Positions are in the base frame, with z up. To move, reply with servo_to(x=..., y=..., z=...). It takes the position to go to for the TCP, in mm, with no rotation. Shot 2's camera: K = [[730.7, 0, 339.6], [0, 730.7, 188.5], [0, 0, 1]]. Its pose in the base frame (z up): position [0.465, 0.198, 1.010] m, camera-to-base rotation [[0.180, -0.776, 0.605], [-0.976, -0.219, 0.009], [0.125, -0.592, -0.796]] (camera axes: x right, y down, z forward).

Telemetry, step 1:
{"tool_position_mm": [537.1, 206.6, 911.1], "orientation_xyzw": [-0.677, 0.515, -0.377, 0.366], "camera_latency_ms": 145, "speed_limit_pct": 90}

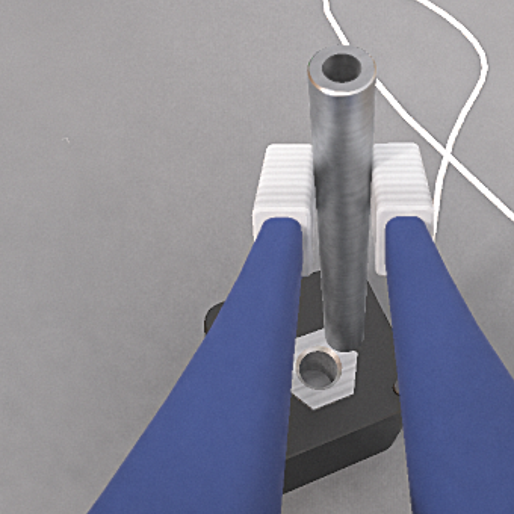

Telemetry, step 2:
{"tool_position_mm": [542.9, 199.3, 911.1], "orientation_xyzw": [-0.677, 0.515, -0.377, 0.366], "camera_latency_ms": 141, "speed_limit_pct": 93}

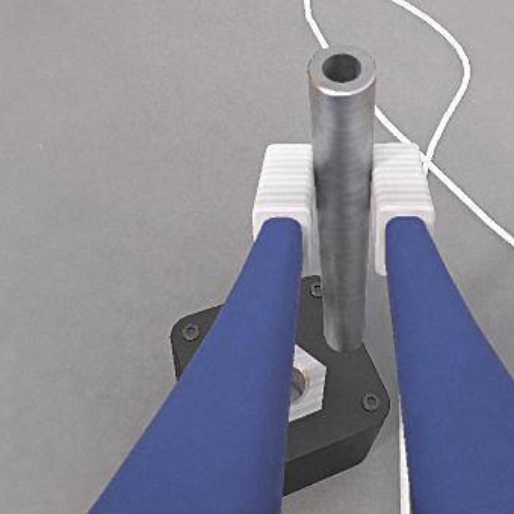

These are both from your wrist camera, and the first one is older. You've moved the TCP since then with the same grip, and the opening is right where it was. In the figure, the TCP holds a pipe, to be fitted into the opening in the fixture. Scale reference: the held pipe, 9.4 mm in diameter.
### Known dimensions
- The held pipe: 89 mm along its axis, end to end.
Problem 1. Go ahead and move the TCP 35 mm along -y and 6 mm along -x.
servo_to(x=536.9, y=164.3, z=911.1)

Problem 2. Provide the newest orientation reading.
[-0.677, 0.515, -0.377, 0.366]

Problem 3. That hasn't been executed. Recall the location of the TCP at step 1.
[537.1, 206.6, 911.1]
